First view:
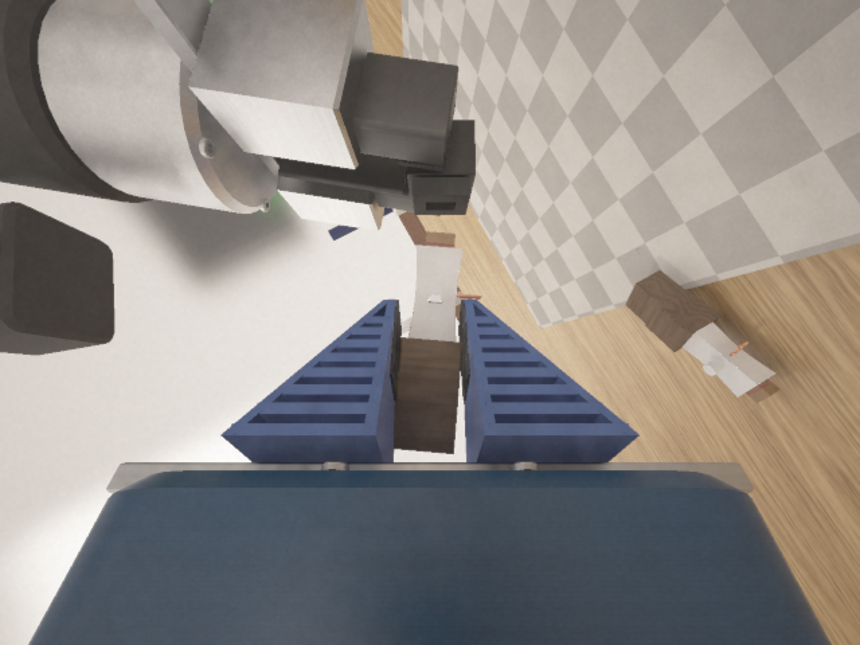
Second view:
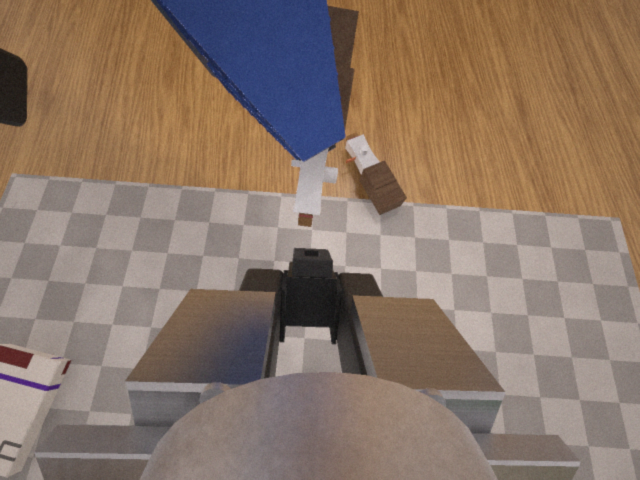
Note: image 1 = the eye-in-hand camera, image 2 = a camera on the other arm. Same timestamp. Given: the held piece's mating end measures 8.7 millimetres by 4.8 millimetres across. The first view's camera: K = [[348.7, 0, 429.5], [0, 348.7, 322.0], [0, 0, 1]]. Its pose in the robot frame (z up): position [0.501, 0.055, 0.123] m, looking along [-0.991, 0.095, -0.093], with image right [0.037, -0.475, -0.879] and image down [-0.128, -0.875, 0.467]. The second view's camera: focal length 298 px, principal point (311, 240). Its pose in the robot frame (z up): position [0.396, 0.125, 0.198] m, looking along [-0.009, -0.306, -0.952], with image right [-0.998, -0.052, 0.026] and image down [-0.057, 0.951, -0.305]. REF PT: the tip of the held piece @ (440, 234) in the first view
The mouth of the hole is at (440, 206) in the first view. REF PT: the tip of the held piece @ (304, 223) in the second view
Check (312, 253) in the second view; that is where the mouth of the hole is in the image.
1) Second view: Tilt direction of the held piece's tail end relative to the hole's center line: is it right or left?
right

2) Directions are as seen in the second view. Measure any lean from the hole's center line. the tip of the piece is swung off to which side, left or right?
left

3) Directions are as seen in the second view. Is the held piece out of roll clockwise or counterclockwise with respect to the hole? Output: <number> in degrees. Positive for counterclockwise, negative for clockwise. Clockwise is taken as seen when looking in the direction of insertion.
0

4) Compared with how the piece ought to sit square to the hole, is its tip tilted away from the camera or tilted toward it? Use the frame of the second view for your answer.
Away from the camera

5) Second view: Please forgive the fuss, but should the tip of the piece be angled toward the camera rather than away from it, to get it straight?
Yes
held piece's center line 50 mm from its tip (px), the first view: (426, 398)
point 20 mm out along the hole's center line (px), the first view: (440, 266)
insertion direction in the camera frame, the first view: [0.00, -0.99, 0.13]
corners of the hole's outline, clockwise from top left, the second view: (304, 250), (318, 250), (320, 256), (304, 256)
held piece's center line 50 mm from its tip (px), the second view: (324, 70)
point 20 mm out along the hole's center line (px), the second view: (315, 198)
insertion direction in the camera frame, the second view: [-0.06, 0.98, 0.18]
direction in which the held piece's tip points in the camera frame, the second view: [-0.14, 0.96, 0.26]
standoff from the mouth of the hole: 10.8 mm
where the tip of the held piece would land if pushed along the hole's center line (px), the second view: (302, 252)
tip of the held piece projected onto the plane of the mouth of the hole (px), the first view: (440, 201)
